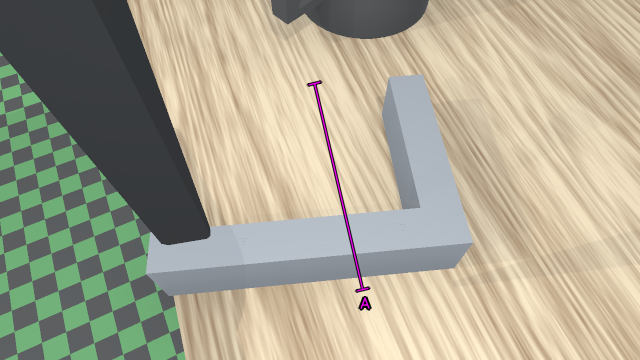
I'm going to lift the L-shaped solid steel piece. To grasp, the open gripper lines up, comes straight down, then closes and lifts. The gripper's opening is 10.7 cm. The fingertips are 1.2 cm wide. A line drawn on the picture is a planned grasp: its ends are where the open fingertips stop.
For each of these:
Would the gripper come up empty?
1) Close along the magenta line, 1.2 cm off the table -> No
